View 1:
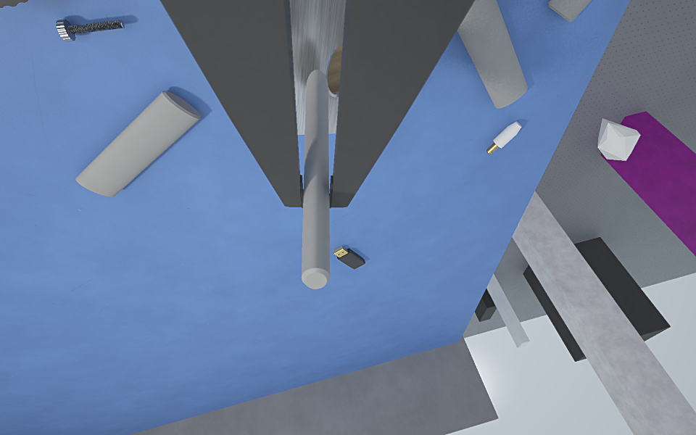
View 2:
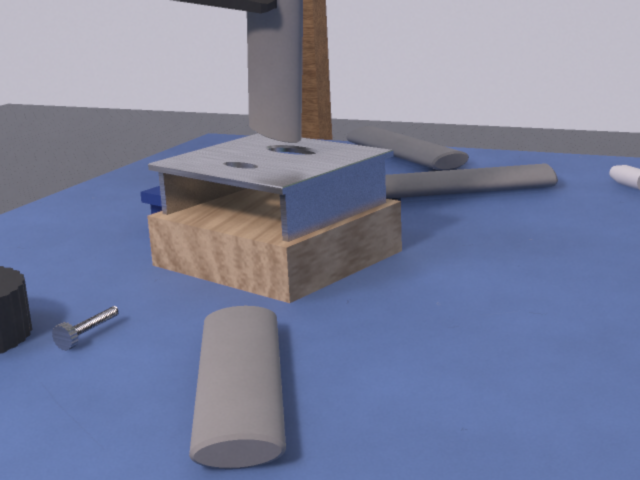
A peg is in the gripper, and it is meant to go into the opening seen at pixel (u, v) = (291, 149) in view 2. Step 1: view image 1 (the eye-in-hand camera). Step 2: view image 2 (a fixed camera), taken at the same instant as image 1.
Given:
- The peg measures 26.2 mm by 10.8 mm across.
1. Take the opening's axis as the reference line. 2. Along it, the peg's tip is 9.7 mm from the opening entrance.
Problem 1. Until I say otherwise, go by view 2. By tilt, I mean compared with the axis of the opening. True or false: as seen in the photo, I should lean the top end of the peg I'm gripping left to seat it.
True
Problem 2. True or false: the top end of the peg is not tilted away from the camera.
True
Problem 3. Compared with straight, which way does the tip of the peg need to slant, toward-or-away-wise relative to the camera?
Toward the camera
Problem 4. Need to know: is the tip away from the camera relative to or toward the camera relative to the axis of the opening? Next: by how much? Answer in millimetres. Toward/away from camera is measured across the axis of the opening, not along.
Toward, 11.5 mm
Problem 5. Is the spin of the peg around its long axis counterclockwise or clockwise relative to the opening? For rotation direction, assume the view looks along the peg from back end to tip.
Counterclockwise
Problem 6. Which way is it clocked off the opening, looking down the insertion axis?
Counterclockwise
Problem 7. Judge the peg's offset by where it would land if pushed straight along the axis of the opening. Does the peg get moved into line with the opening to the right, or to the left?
right
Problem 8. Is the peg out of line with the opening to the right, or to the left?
left
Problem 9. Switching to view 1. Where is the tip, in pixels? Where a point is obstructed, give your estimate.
(317, 88)
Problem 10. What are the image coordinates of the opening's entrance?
(339, 72)
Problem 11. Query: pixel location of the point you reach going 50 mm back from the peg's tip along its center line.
(316, 176)
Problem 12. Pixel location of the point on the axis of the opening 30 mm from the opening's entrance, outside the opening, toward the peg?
(353, 108)
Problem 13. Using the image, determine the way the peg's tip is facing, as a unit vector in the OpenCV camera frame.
[-0.03, -0.90, 0.43]
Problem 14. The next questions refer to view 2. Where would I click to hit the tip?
(274, 134)
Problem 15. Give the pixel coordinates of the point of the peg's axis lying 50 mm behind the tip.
(274, 21)
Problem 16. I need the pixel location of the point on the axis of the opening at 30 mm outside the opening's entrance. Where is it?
(287, 80)
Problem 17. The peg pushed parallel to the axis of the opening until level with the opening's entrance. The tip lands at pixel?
(276, 156)
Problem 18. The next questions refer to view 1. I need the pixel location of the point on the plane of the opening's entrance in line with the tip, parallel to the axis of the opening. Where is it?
(313, 77)
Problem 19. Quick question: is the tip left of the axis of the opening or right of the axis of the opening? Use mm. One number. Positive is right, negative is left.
-13.0
